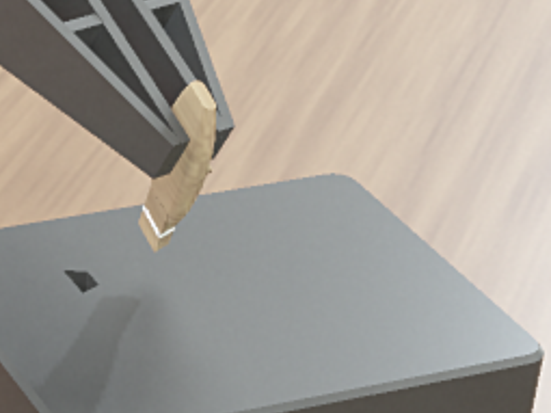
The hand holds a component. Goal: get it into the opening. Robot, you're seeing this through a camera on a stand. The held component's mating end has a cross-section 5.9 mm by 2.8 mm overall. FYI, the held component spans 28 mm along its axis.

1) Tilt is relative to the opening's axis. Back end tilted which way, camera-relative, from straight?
Toward the camera.
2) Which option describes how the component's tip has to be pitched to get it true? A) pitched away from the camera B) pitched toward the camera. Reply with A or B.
B
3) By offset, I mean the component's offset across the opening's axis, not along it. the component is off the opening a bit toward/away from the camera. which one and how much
away, 5.4 mm
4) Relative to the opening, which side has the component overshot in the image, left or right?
Right
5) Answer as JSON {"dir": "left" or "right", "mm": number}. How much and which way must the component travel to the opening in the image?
{"dir": "left", "mm": 9.5}
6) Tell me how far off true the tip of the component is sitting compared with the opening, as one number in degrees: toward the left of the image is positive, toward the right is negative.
9°
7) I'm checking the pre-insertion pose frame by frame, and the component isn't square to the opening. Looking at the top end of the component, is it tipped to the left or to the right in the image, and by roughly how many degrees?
To the right, about 9°
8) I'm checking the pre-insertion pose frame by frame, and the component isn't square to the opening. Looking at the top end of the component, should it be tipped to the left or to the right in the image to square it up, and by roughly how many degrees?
To the left, about 9°
